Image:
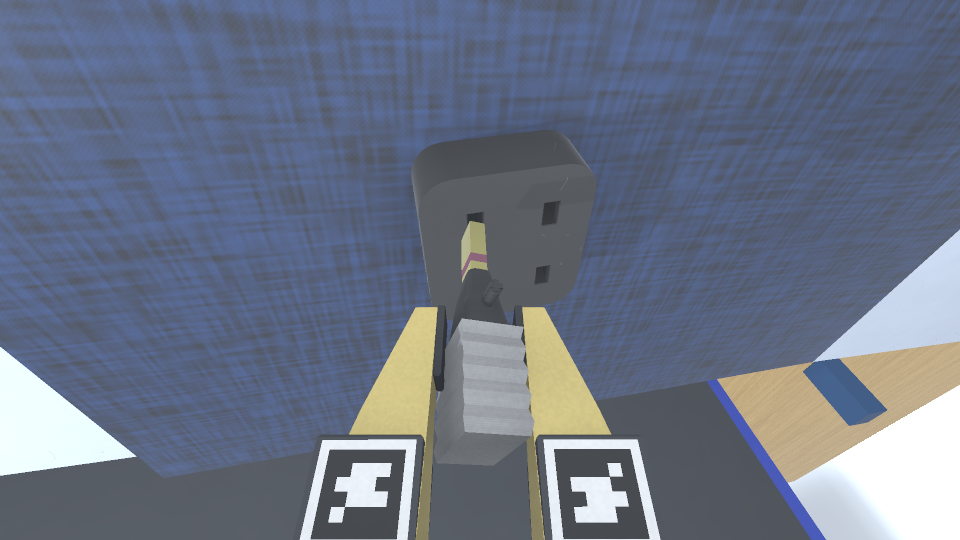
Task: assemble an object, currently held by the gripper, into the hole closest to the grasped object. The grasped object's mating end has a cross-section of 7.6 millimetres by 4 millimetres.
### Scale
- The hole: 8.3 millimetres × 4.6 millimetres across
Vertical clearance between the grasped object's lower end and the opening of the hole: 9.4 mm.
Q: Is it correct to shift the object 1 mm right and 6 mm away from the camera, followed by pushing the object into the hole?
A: Not yet. Swing the object's back end 11 degrees right and 4 degrees toward the camera, pivoting on its tip. Roll it 18 degrees counterclockwise, as seen from its back end. Then make that move, and push it straight in.
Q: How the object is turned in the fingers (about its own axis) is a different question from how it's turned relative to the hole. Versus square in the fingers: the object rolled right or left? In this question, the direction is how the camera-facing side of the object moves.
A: right
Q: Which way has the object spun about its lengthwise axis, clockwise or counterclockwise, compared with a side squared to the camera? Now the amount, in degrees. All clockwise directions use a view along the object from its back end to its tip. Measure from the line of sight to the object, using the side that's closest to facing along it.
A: clockwise, 19 degrees
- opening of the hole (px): [475, 225]
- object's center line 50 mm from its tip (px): [479, 425]
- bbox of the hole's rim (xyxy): [467, 212, 483, 237]
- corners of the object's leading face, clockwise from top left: [469, 220], [484, 223], [475, 242], [461, 239]
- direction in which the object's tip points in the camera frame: [-0.04, -0.79, 0.62]
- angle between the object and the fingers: 2 degrees
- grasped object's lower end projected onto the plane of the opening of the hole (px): [465, 210]
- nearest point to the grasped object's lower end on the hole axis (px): [483, 246]
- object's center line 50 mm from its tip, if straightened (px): [528, 407]
